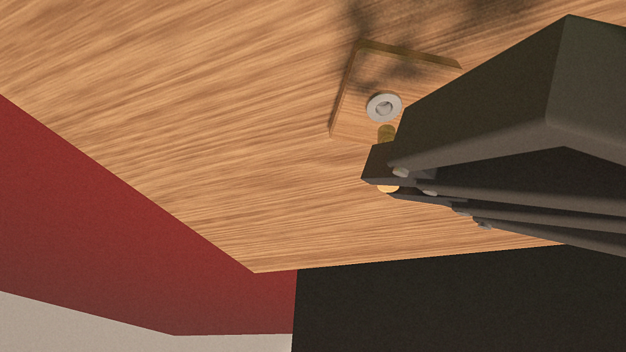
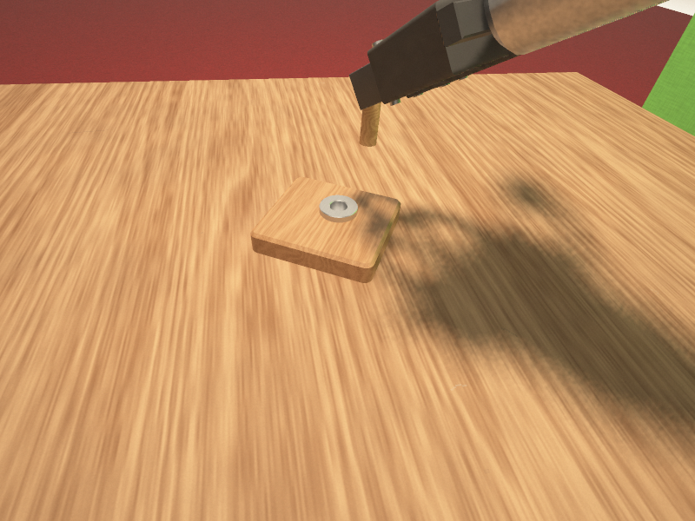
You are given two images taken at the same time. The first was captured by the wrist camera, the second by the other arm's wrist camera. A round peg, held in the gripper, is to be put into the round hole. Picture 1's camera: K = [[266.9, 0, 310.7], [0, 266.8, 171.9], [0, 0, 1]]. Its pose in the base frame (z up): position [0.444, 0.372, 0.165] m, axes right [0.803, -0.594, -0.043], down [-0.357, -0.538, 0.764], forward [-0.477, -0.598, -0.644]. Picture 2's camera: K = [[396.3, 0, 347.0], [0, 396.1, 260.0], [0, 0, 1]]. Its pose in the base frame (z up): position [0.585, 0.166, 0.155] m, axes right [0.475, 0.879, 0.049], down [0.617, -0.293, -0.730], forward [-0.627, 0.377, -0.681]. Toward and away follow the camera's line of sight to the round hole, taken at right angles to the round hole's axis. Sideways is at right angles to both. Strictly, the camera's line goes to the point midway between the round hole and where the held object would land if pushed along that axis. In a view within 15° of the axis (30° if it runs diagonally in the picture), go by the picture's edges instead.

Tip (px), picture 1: (386, 131)
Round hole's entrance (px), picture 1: (384, 108)
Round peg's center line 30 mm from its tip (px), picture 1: (387, 173)
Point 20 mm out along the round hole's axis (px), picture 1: (388, 128)
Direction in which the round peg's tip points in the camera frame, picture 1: [0.16, -0.75, 0.64]
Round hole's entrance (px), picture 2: (338, 205)
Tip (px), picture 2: (367, 143)
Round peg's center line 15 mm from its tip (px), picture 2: (370, 115)
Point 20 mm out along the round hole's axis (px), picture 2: (339, 176)
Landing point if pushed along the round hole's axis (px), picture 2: (362, 202)
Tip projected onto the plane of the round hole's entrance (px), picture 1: (377, 90)
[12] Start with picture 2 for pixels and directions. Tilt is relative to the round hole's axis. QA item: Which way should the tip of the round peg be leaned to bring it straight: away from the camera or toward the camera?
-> The tip should be leaned 7° away from the camera.
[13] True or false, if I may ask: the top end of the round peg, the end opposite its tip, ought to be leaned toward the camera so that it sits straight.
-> True
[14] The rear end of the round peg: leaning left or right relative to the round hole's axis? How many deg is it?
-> Right, 1°
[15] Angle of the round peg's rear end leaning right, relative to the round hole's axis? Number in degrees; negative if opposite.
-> 1
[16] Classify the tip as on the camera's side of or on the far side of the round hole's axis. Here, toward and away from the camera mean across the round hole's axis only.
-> Far side
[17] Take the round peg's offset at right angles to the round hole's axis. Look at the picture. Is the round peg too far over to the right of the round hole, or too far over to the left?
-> right
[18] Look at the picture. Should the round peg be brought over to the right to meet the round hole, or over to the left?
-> left
